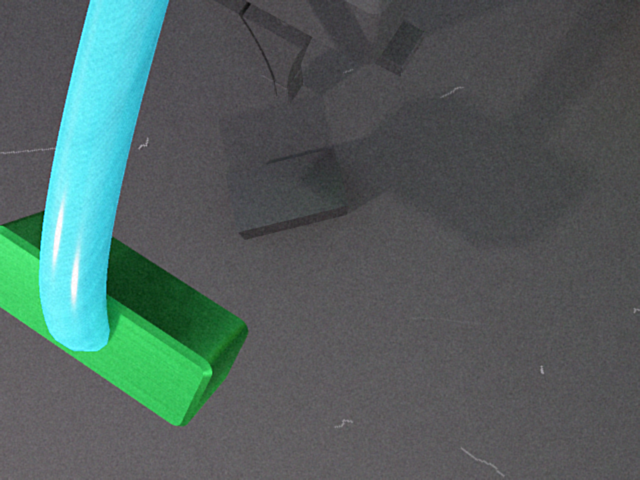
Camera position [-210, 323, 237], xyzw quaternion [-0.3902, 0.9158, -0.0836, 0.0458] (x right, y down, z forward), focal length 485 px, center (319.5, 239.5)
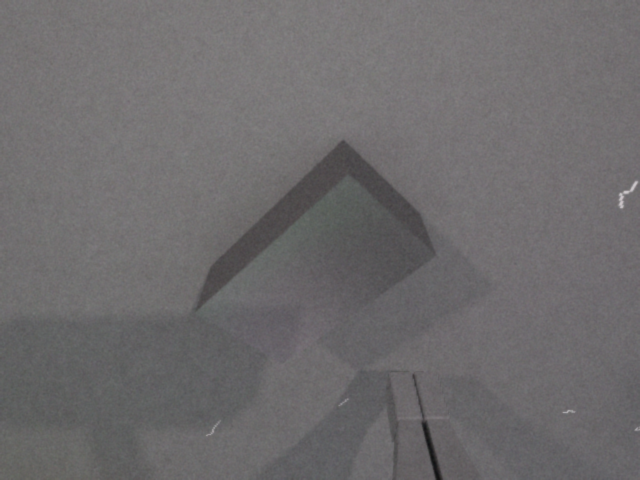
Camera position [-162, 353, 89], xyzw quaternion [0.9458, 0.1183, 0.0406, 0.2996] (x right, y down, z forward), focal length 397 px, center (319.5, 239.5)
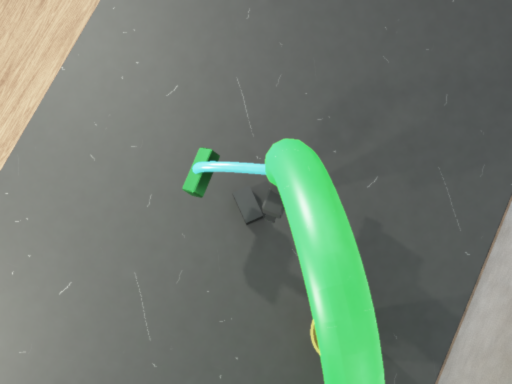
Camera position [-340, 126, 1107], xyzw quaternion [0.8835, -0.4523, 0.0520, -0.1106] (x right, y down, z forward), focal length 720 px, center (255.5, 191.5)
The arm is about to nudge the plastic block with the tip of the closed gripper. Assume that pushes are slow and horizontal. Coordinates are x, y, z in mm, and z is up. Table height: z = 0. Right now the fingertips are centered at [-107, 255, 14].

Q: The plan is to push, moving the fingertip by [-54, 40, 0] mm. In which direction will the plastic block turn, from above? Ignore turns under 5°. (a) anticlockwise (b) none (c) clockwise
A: c
